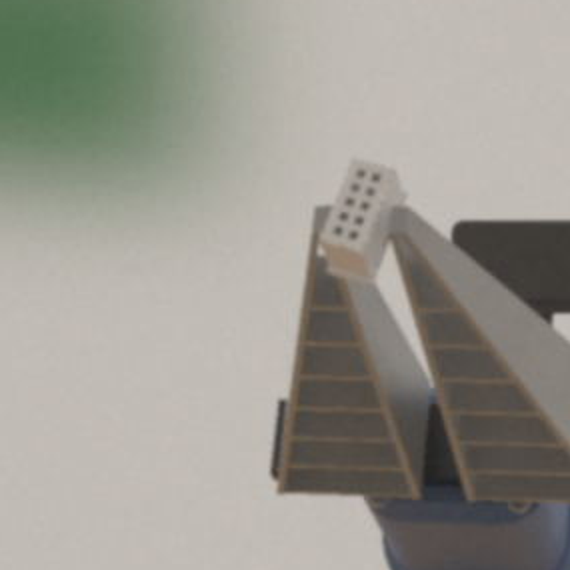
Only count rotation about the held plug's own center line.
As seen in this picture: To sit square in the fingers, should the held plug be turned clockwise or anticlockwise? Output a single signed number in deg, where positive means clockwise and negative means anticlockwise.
-15
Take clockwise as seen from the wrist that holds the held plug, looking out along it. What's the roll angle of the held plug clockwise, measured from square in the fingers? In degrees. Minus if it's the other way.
-15
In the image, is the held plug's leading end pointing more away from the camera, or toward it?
Toward
